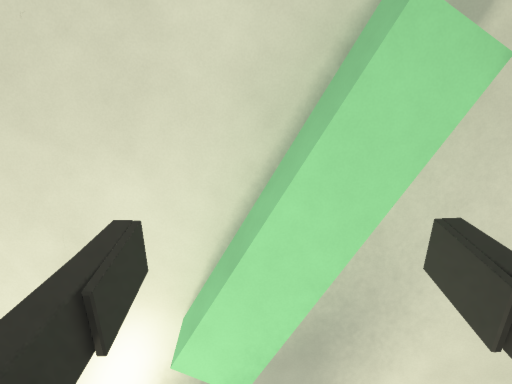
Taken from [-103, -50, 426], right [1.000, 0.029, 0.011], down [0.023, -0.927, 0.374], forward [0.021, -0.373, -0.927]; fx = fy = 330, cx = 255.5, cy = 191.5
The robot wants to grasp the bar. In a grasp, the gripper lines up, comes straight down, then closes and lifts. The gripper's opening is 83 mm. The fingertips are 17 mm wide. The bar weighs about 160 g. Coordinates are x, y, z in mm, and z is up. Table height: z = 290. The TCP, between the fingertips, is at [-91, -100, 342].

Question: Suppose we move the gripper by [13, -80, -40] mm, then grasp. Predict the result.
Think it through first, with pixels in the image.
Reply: Open fingertips: [212, 343] and [378, 342]
Their height above the table: 11 mm
Way in: a finger hits the bar at [207, 382].
Answer: A finger hits the bar on the way in.
